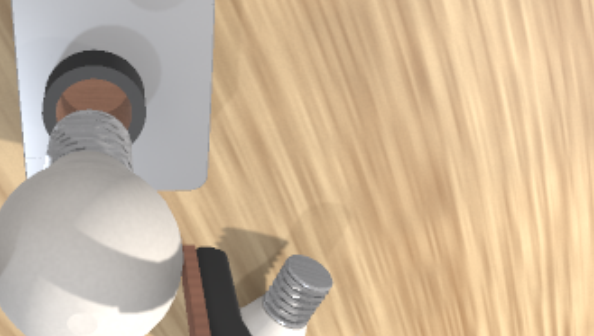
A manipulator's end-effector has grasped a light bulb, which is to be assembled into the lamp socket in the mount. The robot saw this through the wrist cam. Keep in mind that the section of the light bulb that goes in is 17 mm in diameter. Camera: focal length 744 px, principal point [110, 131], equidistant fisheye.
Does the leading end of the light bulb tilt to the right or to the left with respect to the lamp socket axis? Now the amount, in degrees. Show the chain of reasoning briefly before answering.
Leading end at [89, 144]
50 mm back along its center line: [82, 316]
If it were straight, that would be at [82, 316]
The difference has a component of 0.0 px to the left
At about 6.94 px/mm, that's 0.0 / 6.94 = 0.0 mm
Its back end leans asin(0.0 / 50) = 0° that way
=> 0°

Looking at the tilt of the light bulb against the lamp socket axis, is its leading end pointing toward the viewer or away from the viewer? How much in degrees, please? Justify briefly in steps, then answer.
Leading end at [89, 144]
50 mm back along its center line: [82, 316]
If it were straight, that would be at [82, 316]
The difference has a component of 0.0 px away from the viewer
At about 5.04 px/mm, that's 0.0 / 5.04 = 0.0 mm
Its back end leans asin(0.0 / 50) = 0° that way
=> 0°

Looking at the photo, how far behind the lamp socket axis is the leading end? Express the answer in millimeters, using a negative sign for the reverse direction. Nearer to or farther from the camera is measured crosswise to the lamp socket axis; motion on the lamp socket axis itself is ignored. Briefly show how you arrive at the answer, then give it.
Leading end at [89, 144], lamp socket at [94, 113]
Gap along the axis ≈ 25.1 mm
Pushed straight in, it lands at [92, 90]
Its miss has a component of 22.6 px toward the viewer
Scale that way ≈ 3.87 px/mm
Offset = 22.6 / 3.87 = 5.8 mm
=> -5.8

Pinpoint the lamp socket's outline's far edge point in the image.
[92, 146]

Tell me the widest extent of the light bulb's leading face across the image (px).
77 px

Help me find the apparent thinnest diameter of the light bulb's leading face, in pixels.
66 px

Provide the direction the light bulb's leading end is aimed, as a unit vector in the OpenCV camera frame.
[0.00, -0.48, 0.88]

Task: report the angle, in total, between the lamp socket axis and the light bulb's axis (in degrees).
0°
